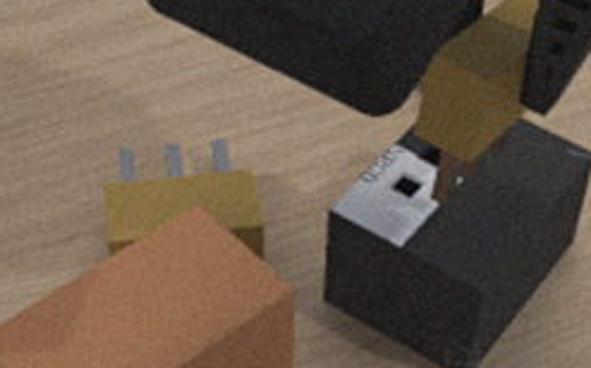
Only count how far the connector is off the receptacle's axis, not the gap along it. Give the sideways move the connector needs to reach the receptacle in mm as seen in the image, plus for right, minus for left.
-8 mm

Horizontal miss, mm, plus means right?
8 mm

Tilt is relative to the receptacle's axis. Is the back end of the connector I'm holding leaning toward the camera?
No.

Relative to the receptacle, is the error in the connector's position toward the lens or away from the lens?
Toward the lens

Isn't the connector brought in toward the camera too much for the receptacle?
Yes

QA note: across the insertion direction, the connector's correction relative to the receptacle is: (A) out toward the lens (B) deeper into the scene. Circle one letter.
B

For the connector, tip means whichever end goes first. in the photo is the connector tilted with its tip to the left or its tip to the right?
left
